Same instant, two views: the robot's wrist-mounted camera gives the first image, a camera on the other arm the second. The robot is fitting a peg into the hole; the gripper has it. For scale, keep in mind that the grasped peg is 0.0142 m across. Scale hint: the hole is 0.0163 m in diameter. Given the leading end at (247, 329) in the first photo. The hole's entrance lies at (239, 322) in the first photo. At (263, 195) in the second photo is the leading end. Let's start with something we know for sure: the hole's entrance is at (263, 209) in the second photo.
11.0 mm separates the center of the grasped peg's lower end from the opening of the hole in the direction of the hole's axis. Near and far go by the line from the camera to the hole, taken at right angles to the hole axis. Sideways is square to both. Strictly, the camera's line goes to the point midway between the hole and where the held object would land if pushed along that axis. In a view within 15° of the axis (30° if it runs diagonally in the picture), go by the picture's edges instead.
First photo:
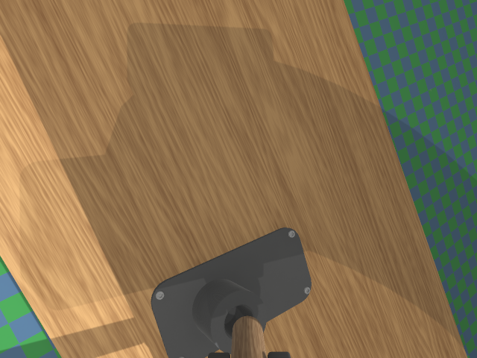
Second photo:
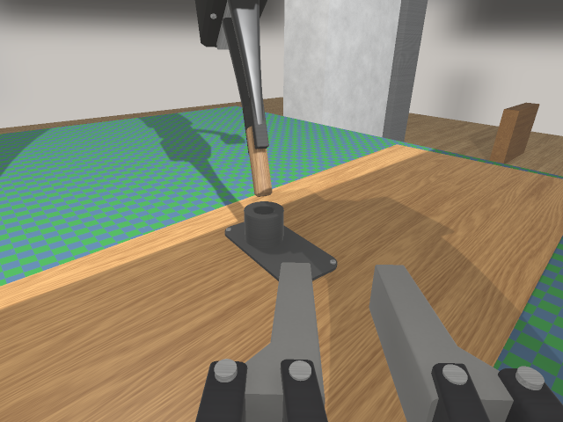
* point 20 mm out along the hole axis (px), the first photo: (259, 336)
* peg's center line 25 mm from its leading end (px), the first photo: (248, 353)
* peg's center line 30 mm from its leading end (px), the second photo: (258, 157)
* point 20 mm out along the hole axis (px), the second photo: (263, 185)
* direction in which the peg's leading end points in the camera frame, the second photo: [0.13, 0.99, -0.01]
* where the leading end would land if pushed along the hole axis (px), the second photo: (263, 208)
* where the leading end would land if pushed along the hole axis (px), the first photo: (237, 321)
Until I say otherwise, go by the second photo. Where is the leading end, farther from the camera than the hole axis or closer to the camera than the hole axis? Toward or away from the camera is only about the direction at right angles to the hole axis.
farther
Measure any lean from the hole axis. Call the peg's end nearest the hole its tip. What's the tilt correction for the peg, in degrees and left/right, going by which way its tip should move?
7° left
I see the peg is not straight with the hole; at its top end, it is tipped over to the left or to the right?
It is tipped to the left.
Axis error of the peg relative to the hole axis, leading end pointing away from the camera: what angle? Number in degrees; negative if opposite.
-27
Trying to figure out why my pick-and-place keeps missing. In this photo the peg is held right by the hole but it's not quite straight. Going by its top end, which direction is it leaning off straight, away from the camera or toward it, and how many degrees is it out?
Away from the camera, 27°
